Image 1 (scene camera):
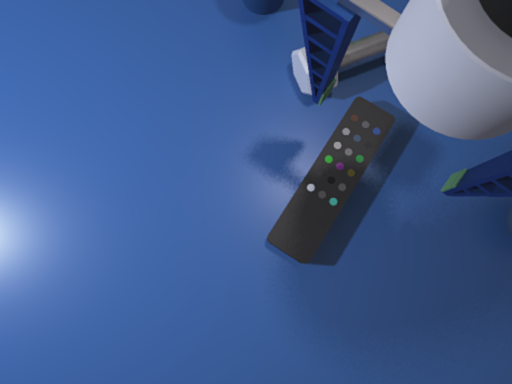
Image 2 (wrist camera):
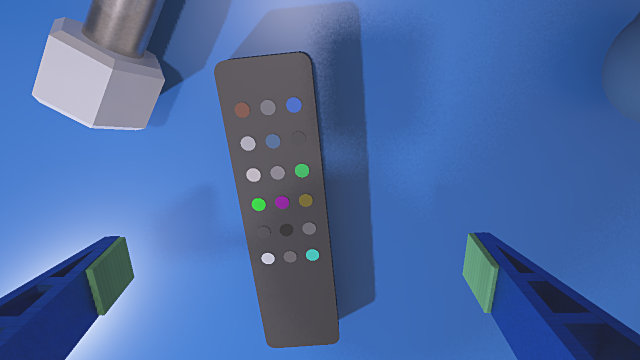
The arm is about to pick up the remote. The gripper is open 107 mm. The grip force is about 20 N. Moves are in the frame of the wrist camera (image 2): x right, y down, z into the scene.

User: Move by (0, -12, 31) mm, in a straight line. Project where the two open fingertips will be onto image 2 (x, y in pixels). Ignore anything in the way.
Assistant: (170, 211) and (435, 208)

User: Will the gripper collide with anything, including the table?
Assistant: No
